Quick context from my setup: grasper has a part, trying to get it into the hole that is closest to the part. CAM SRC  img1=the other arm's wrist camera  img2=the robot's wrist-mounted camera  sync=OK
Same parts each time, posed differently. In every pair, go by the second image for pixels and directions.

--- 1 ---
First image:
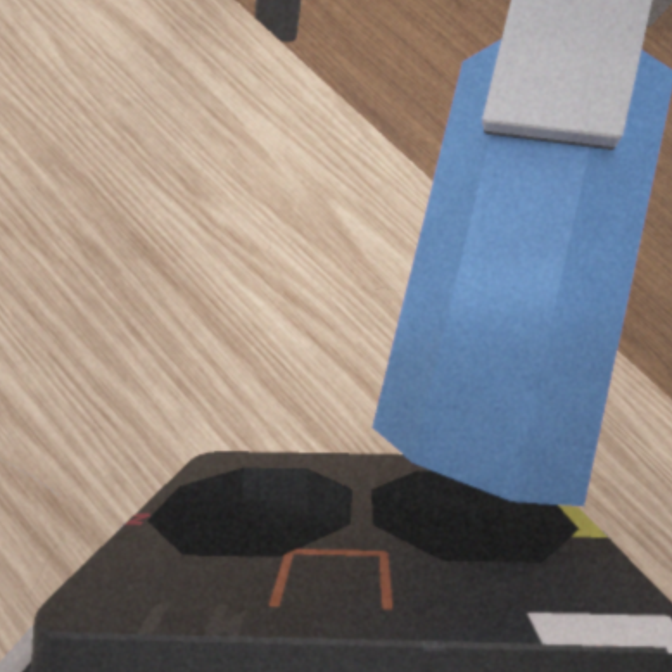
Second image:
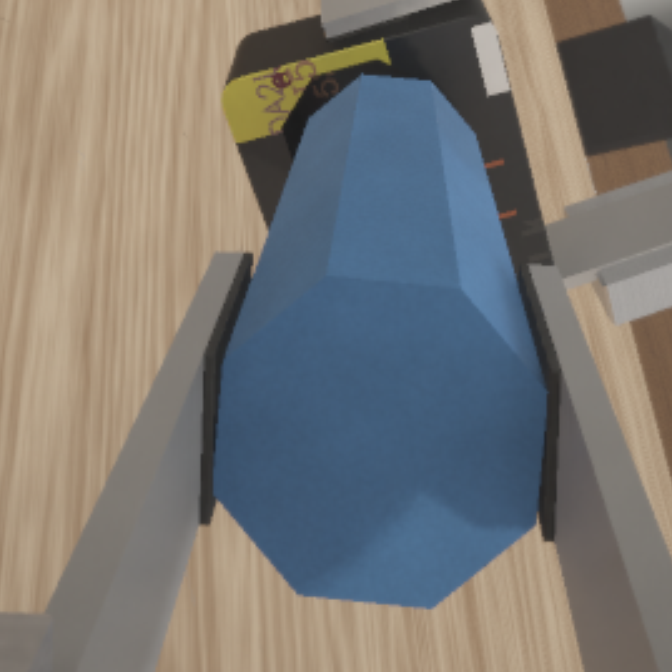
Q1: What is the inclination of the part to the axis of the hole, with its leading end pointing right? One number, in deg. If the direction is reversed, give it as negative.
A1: 3.5

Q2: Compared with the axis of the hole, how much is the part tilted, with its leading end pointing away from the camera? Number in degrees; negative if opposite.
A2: 13.4

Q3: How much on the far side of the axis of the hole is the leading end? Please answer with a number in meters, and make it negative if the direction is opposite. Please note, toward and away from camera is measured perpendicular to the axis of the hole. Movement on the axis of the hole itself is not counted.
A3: -0.0014

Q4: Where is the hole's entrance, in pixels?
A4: (366,134)

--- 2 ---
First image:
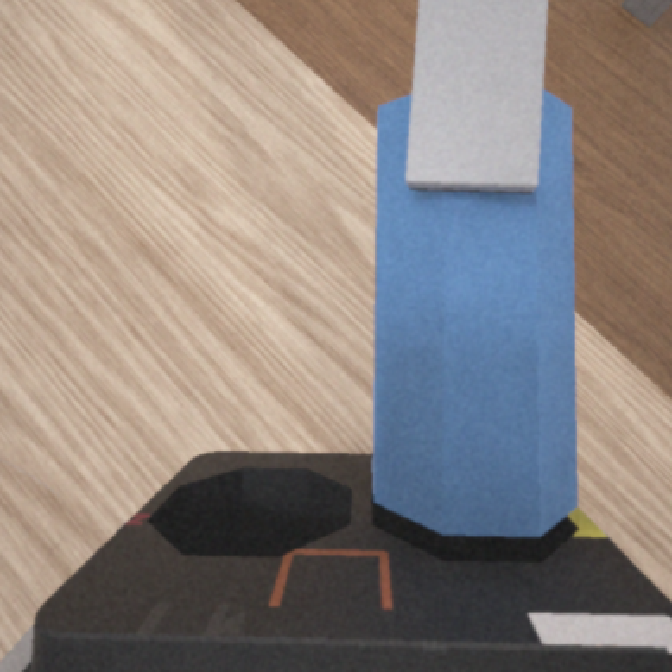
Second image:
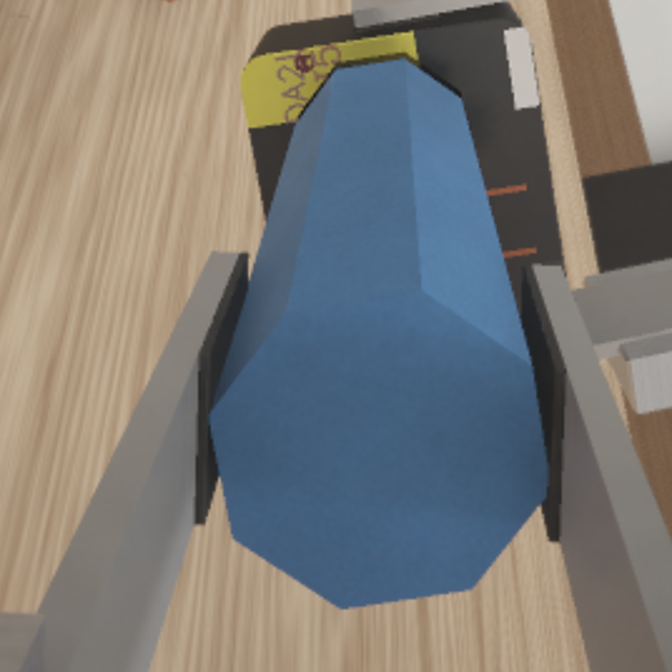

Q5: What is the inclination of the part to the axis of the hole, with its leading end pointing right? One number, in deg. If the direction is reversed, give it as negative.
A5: -0.4

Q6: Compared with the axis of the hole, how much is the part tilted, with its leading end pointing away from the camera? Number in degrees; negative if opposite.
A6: 0.2

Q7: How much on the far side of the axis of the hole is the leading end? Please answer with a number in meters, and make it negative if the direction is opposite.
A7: 0.0000

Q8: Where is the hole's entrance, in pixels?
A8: (384,136)
